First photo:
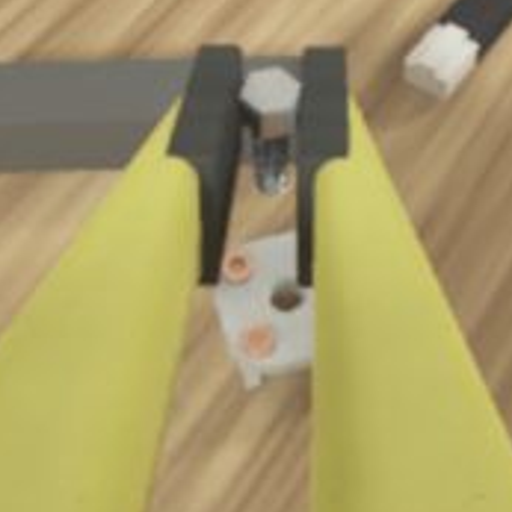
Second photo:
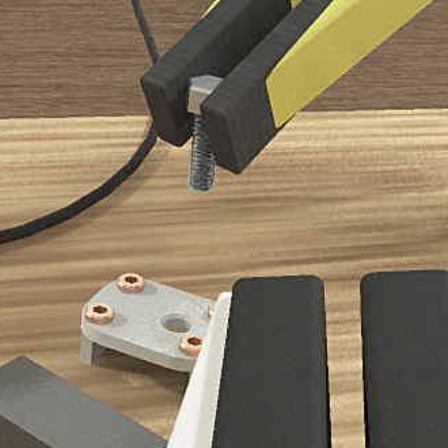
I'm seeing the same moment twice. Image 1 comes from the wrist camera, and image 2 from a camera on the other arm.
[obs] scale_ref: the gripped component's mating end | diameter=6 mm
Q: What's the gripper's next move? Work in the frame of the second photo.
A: Shift the gripped component 2 mm left and 1 mm to the far side. Then push it straight in.
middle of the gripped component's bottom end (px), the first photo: [270, 182]
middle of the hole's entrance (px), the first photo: [286, 294]
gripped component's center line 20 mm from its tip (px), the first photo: [270, 106]
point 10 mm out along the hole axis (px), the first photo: [285, 267]
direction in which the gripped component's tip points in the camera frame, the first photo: [-0.05, 0.67, 0.74]
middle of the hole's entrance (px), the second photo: [177, 323]
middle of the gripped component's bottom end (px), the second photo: [200, 186]
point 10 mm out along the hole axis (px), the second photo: [182, 287]
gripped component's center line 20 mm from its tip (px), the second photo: [209, 101]
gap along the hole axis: 37 mm
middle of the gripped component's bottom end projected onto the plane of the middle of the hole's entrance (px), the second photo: [184, 326]
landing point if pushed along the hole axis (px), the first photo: [275, 294]

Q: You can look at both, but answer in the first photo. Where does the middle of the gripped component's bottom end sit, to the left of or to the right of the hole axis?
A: left
